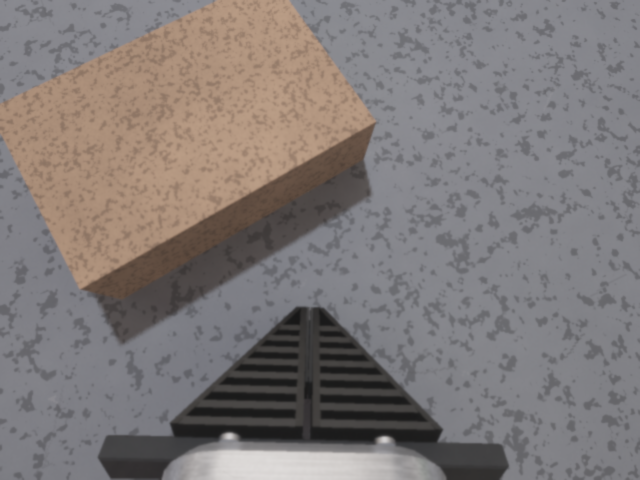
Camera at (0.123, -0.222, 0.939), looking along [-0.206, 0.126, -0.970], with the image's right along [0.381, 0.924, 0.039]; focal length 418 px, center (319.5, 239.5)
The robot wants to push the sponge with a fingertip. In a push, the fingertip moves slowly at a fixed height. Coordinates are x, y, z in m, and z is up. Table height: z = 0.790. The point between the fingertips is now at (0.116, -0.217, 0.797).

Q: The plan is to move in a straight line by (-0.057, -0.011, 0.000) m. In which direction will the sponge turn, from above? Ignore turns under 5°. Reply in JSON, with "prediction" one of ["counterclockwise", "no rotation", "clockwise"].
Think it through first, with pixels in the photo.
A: The push goes from (309, 316) to (221, 177).
In the photo, it goes mostly up.
The center of mass is at (196, 136). Projected to the push's height, it's at (201, 145).
The push's line passes through the center of mass.
Pushing up, through the center of mass, slides it with almost no turn.
Answer: {"prediction": "no rotation"}
